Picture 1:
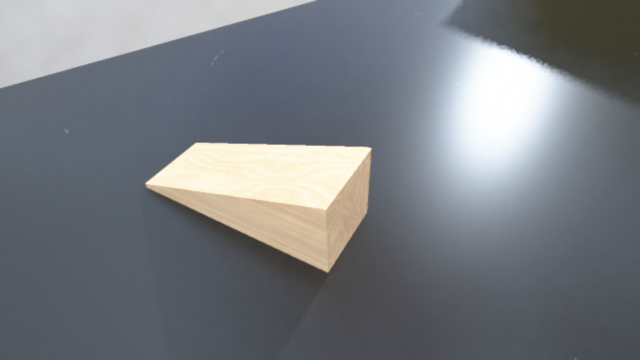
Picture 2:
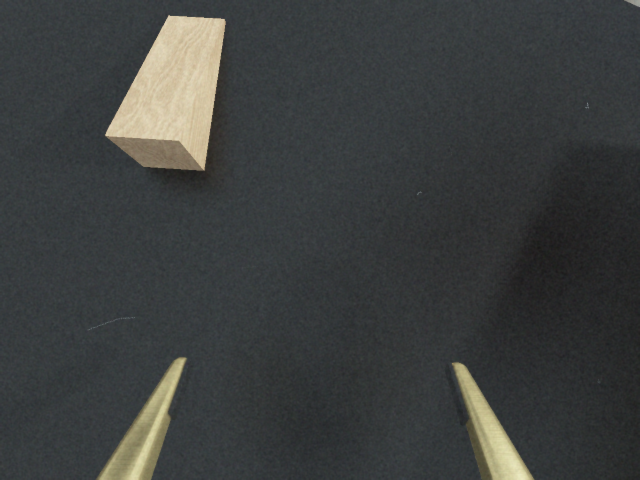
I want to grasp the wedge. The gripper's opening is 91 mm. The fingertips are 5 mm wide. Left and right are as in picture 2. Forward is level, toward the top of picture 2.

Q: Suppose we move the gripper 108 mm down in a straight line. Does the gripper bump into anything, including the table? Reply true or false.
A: true
